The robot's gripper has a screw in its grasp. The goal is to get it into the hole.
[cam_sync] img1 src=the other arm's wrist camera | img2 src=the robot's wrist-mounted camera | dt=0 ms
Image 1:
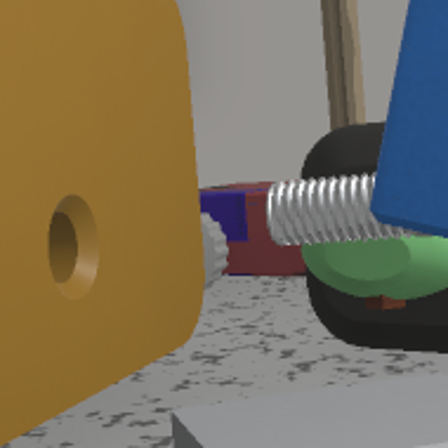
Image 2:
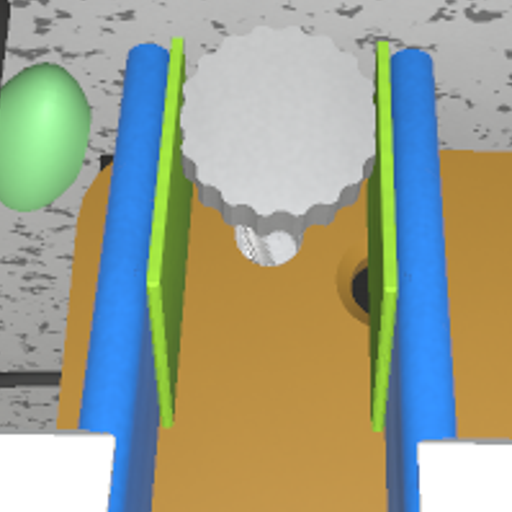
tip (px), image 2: (269, 233)
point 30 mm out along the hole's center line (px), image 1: (326, 237)
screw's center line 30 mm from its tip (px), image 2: (277, 134)
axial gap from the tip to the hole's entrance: 20.0 mm
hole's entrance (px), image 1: (74, 246)

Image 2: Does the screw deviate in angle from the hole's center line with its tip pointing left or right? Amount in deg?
left, 2°

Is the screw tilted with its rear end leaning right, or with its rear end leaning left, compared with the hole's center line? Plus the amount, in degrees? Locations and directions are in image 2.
right, 2°

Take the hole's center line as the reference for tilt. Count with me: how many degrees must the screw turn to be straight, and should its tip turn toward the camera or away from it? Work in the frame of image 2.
2 degrees, toward the camera.

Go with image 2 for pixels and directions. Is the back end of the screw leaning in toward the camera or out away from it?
toward
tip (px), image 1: (276, 214)
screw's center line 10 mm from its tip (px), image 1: (357, 207)
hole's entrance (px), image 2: (384, 280)
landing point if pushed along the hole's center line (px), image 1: (127, 221)
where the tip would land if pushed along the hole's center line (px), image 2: (269, 289)
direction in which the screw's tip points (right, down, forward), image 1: [-0.90, 0.09, 0.43]
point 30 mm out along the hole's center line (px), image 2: (402, 192)

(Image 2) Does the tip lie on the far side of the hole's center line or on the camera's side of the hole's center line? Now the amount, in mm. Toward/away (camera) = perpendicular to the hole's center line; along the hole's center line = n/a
camera's side, 2.7 mm

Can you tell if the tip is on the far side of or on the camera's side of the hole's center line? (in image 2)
camera's side
